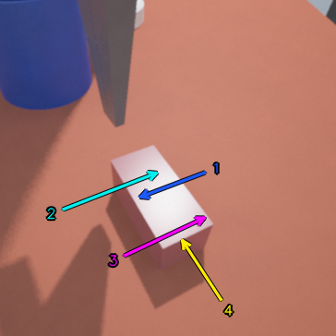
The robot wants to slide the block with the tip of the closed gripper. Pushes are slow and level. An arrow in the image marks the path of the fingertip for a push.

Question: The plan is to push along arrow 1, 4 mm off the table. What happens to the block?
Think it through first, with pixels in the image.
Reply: The push goes from (204, 172) to (140, 196).
In the image, it goes mostly left.
The center of mass is at (156, 203). Projected to the push's height, it's at (155, 211).
The push's line passes above the center of mass.
Pushing left, above the center of mass, turns it counterclockwise.
Answer: It slides, and turns counterclockwise by about 25° (seen from above).
